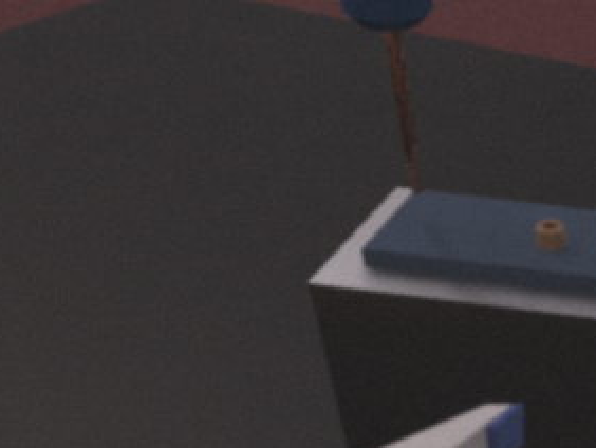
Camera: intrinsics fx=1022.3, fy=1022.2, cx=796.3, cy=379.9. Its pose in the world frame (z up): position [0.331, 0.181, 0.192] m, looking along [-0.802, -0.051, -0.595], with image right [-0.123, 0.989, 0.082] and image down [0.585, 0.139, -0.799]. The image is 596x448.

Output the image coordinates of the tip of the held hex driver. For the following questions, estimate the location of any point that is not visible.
(417, 191)
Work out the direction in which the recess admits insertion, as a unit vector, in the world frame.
[0.00, 0.00, -1.00]
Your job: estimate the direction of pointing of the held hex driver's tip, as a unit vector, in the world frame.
[-0.03, -0.01, -1.00]
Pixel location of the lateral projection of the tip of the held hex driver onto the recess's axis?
(549, 218)
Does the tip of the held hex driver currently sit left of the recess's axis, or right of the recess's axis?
Left
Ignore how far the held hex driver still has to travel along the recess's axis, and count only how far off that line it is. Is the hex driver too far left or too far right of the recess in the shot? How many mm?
Left, 28 mm
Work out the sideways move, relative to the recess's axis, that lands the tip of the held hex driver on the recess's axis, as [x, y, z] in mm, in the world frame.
[4.5, 33.0, 0.0]
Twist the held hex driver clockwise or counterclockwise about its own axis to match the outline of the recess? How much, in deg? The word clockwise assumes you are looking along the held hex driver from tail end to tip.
Can't tell exactly from this view: probably between 34.0° clockwise and 36.0° counterclockwise. I'd look again from closer, or from another side.
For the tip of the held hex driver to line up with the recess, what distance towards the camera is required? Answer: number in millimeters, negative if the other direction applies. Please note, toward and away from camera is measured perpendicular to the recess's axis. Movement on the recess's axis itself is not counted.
+17
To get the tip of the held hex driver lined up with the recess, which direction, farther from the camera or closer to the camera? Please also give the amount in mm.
Closer, 17 mm
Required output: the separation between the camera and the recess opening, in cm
24.4 cm
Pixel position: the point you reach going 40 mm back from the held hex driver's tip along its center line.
(390, 19)
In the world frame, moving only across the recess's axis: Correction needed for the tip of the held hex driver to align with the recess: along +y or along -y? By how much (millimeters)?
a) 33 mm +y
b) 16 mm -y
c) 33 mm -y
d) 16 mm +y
a
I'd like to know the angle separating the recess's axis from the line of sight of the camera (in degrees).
61.6°
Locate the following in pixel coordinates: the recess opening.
(550, 225)
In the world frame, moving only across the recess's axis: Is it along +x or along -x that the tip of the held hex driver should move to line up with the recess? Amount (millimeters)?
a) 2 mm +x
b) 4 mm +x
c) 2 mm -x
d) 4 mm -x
b
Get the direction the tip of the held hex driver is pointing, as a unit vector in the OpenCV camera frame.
[-0.08, 0.78, 0.62]
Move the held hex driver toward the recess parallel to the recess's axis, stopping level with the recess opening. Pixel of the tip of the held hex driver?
(418, 198)
